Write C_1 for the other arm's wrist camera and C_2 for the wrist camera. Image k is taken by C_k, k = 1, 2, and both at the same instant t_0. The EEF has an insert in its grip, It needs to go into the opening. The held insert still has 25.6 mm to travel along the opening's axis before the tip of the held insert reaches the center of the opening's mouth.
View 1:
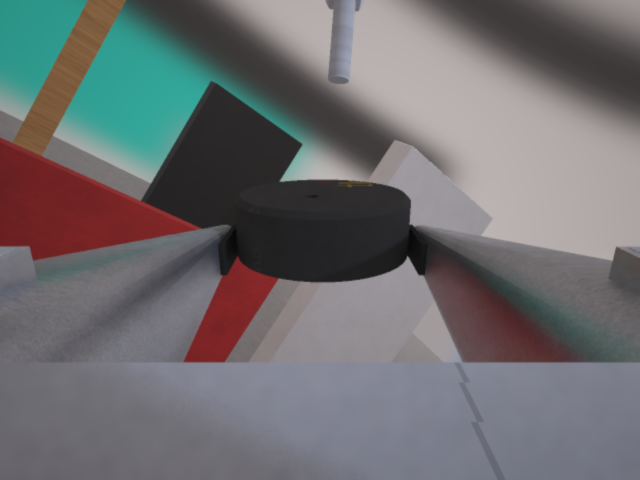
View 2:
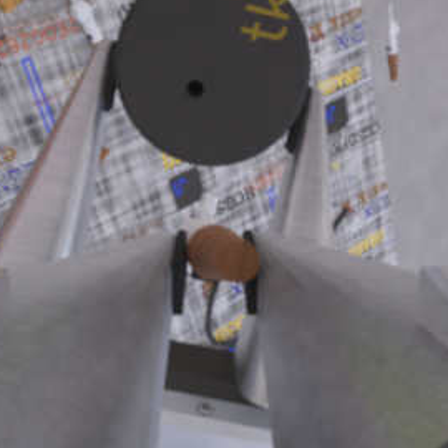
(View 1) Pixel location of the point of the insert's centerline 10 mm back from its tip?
(343, 19)
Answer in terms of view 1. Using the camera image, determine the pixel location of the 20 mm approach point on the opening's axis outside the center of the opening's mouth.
(310, 114)
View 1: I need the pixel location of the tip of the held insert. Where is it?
(338, 80)
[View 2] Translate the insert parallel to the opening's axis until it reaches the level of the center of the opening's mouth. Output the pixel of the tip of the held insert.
(193, 212)
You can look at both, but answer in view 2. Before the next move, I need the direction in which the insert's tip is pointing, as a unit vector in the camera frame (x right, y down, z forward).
[-0.14, -0.08, 0.99]
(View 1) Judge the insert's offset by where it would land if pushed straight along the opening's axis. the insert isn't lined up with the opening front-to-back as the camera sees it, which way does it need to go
back, away from the camera
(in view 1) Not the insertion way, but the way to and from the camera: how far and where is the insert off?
29.5 mm too close to the camera
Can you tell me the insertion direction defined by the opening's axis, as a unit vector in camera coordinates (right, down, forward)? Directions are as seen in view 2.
[-0.01, -0.33, 0.94]
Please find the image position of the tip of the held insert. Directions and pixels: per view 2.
(189, 242)
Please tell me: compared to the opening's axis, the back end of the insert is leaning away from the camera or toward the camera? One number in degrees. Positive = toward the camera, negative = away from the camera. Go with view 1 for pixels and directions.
-16
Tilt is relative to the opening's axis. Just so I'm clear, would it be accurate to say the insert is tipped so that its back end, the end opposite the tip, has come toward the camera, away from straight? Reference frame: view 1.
No
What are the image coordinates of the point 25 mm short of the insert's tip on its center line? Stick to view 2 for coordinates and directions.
(203, 248)
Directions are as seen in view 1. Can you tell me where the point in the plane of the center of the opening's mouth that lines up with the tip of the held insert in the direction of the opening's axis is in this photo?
(337, 228)
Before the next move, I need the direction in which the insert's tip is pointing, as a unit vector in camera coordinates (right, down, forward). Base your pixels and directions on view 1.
[-0.08, 1.00, 0.03]
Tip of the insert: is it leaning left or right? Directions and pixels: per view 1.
Left.
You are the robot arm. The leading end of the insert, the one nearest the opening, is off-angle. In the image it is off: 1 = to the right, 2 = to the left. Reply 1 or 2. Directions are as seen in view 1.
2
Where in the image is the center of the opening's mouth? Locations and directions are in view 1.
(310, 196)
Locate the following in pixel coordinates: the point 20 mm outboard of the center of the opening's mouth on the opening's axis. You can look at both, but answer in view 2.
(192, 96)
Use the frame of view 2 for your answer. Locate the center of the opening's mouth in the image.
(195, 89)
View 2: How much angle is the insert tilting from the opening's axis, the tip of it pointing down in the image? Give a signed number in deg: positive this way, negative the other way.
15
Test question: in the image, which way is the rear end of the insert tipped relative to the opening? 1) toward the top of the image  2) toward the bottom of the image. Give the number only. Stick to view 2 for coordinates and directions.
1
